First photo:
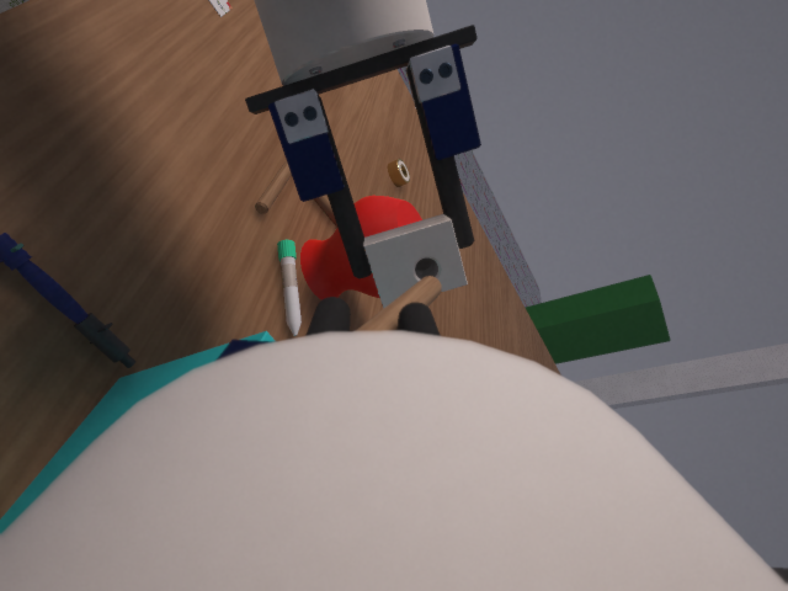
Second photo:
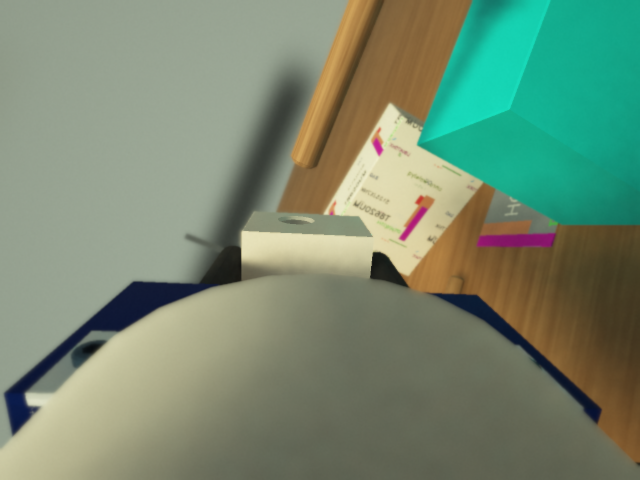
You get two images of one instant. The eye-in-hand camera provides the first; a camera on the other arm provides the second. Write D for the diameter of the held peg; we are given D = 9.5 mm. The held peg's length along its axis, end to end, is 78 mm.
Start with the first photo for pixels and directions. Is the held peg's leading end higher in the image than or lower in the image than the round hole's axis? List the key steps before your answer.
Tip at (430,286), round hole at (427,269)
Gap along the axis ≈ 18.3 mm
Pushed straight in, it lands at (425,276)
Its miss has a component of 6.4 px toward the bottom of the picture
Scale that way ≈ 2.22 px/mm
Offset = 6.4 / 2.22 = 2.9 mm
Final answer: Lower

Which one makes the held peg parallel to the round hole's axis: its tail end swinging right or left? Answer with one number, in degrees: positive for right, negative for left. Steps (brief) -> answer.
Tip at (430,286)
50 mm back along its center line: (393,320)
If it were straight, that would be at (450,328)
The difference has a component of 56.4 px left
At about 3.29 px/mm, that's 56.4 / 3.29 = 17.1 mm
Its tail end leans asin(17.1 / 50) = 20° that way, so its tip points right
Final answer: 20

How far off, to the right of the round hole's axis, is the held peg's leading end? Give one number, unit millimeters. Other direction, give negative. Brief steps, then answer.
Tip at (430,286), round hole at (427,269)
Gap along the axis ≈ 18.3 mm
Pushed straight in, it lands at (425,276)
Its miss has a component of 1.0 px left
Scale that way ≈ 2.26 px/mm
Offset = 1.0 / 2.26 = 0.4 mm
Final answer: -0.4

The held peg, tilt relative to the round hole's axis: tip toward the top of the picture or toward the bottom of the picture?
Down
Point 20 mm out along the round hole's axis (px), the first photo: (432,280)
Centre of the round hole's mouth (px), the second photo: (296,220)
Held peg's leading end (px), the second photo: (302,164)
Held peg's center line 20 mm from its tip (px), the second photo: (325,105)
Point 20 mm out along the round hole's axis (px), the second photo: (298,160)
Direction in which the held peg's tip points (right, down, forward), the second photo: [-0.37, 0.85, 0.37]
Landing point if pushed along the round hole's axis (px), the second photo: (299,218)
